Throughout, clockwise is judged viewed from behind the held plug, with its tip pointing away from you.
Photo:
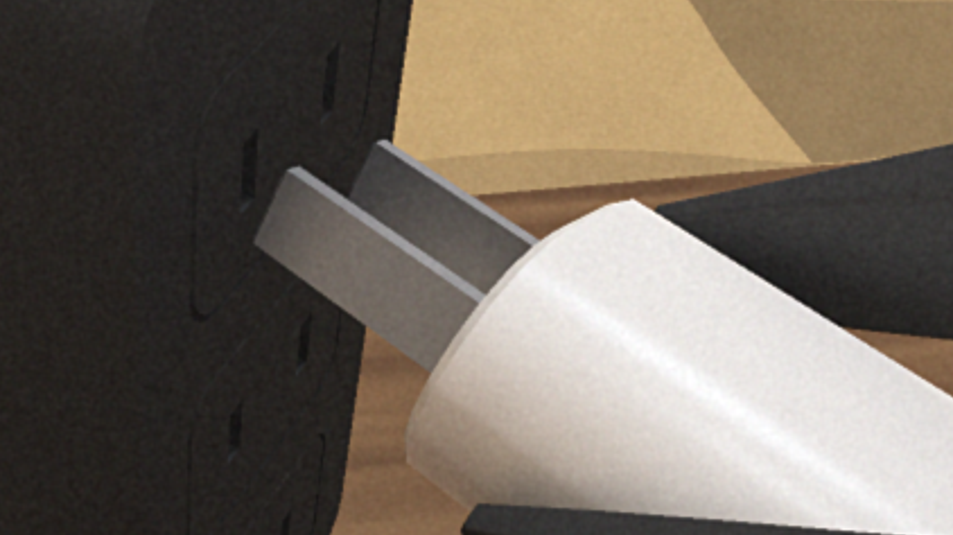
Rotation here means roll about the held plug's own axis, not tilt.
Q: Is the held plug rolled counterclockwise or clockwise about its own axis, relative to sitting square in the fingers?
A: Clockwise
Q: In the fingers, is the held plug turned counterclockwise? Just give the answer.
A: No
